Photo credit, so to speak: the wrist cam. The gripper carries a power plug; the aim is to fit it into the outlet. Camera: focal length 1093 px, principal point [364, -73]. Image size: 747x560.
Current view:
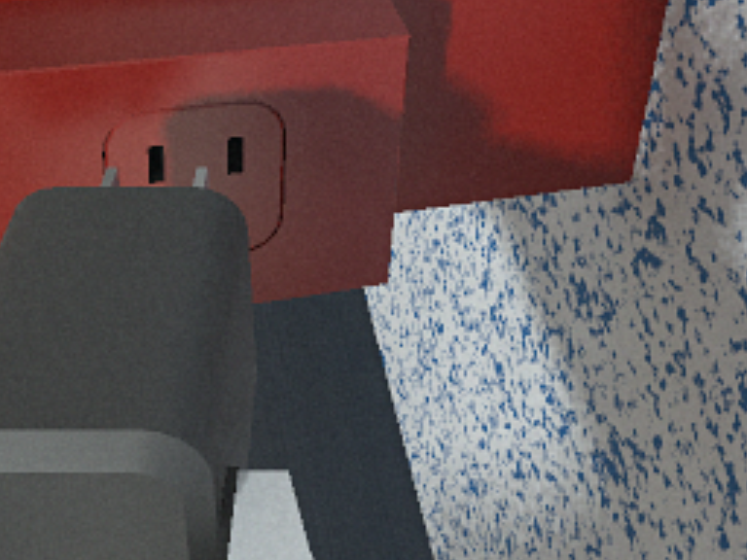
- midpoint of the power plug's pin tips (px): [162, 212]
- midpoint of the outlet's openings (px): [196, 185]
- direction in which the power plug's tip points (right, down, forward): [0.00, -0.42, 0.91]
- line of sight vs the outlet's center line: 39.5°
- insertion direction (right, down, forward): [-0.25, -0.43, 0.87]
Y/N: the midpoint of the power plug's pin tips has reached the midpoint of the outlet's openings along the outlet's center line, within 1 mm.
no
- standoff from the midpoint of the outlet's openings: 16.7 mm
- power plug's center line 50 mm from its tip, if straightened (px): [207, 525]
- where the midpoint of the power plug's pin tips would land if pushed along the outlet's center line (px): [152, 142]
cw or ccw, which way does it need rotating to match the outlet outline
cw
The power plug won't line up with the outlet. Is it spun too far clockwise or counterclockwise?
It's spun 3.2° too far counterclockwise.
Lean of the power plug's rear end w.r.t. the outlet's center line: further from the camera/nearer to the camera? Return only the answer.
nearer
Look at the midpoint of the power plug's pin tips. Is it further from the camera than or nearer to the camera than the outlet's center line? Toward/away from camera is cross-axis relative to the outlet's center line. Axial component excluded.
nearer
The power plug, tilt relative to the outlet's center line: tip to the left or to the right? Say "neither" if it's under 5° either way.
right
